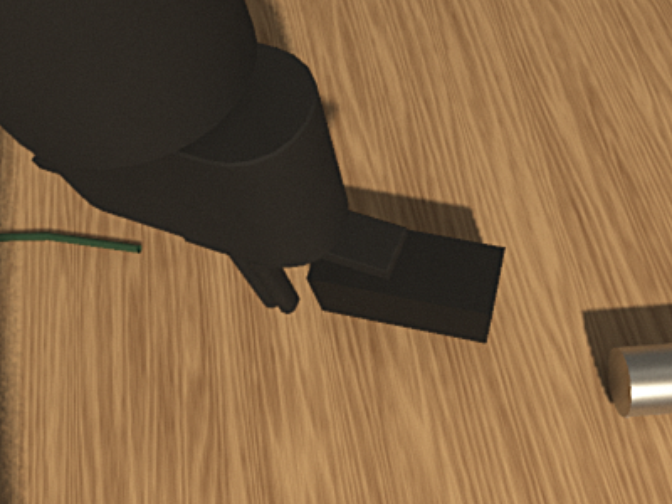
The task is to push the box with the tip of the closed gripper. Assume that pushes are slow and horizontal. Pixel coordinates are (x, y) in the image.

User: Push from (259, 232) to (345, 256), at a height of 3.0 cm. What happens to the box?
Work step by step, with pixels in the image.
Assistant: In the image, it goes mostly right.
The center of mass is at (408, 280). Projected to the push's height, it's at (408, 274).
The push's line passes through the center of mass.
Pushing right, through the center of mass, slides it with almost no turn.
Answer: It slides along with almost no turn.
